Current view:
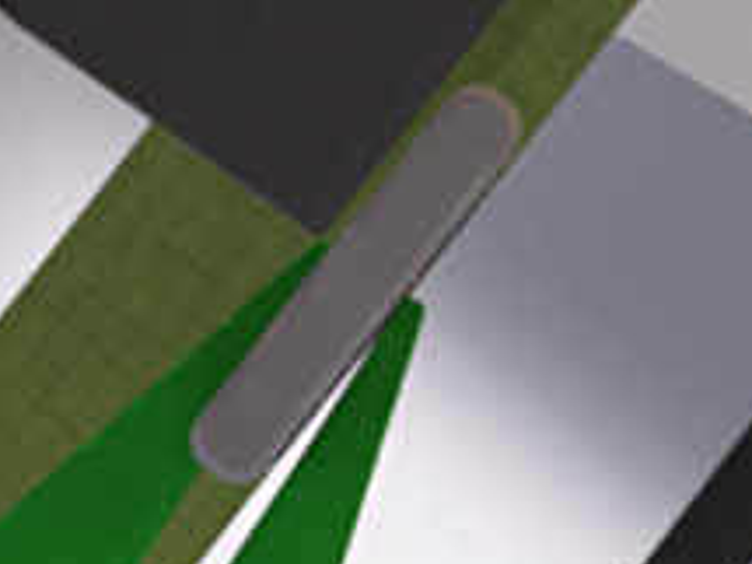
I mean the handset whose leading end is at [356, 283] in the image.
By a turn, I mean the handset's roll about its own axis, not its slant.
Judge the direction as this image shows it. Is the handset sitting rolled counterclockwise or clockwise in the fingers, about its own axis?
Clockwise

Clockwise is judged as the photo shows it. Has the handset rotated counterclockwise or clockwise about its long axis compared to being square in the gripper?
Clockwise
